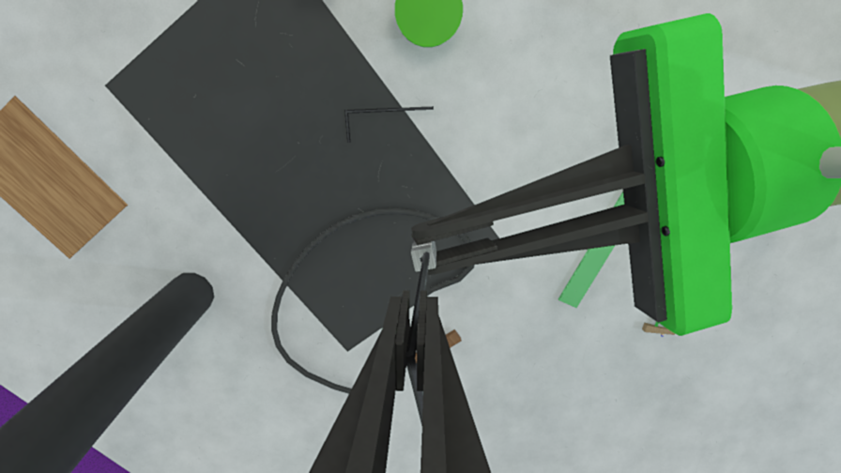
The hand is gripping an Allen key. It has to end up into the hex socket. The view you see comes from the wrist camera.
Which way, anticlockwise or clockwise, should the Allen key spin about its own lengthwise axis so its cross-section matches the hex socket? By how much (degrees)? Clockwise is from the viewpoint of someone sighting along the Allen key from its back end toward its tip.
Hard to tell from this view: somewhere between 20° clockwise and 16° anticlockwise. I'd look again from closer, or from another side.
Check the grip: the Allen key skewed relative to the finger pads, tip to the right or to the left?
right
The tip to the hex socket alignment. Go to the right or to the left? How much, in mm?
1.2 mm left
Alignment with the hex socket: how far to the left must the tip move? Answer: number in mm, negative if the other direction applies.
1.2
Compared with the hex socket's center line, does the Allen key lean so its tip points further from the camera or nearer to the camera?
nearer
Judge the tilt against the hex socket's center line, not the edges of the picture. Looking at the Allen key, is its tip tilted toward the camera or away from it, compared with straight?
toward
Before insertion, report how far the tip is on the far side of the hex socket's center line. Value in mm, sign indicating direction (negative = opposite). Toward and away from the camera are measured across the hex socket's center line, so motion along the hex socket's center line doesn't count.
-2.7
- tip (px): (426, 254)
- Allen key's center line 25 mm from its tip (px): (422, 278)
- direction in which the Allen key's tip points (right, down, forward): [0.07, -0.34, 0.94]
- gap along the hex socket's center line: 0.4 mm
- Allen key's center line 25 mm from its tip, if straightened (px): (424, 275)
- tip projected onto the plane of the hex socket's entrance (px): (426, 254)
